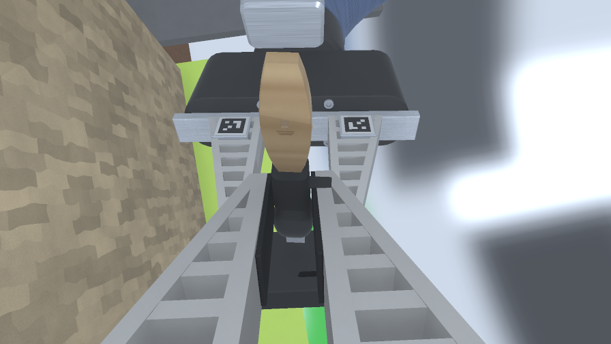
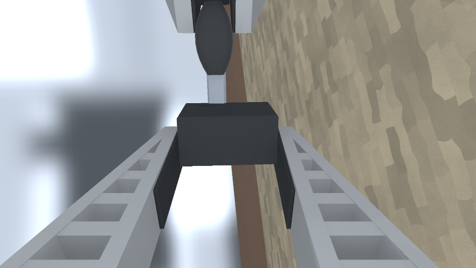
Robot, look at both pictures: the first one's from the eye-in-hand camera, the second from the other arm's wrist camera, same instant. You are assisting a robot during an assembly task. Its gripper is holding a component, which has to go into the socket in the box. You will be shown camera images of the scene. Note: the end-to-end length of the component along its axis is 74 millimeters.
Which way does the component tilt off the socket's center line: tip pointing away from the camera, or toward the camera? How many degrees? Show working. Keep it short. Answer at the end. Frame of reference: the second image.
If it were straight, the component would be seen about 78° from end-on
It's seen about 83° from end-on
Its tail end leans 83 - 78 = 5° away from the camera, so its tip points toward the camera
So: toward, 5 degrees
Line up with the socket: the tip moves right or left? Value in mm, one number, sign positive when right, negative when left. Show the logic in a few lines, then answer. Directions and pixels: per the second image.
Tip at [217, 103], socket at [207, 105]
Gap along the axis ≈ 3.0 mm
Pushed straight in, it lands at [217, 112]
Its miss has a component of 9.3 px right
Scale that way ≈ 2.99 px/mm
Offset = 9.3 / 2.99 = 3.1 mm
So: -3.1
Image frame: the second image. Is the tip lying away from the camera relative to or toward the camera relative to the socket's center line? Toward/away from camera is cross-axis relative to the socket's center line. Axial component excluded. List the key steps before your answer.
The second image: tip at [217, 103], socket at [207, 105]
The first image: tip at [295, 241], socket at [308, 274]
Let g be the gap along the axis, d the offset away from the second image's camera, and s the offset to the right in the second image
s ≈ 3.1 mm
In the second image it looks 0.7 mm out along the axis: 0.98 g + 0.21 d = 0.7
In the first image it looks 10.4 mm out along the axis: 0.37 g - 0.93 d - 0.06 s = 10.4
Solving: g = 2.9 mm, d = -10.2 mm
So: toward
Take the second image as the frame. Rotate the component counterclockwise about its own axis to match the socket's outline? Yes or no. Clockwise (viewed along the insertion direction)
yes
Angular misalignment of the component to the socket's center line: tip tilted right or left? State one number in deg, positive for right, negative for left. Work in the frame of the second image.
0
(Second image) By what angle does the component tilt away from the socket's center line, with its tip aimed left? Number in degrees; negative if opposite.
0
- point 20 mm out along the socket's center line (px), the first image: [307, 245]
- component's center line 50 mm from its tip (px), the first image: [288, 149]
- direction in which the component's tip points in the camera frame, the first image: [0.01, 0.55, 0.84]
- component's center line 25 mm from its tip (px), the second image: [214, 18]
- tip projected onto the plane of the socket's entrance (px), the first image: [296, 245]
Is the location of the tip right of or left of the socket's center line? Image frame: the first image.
left
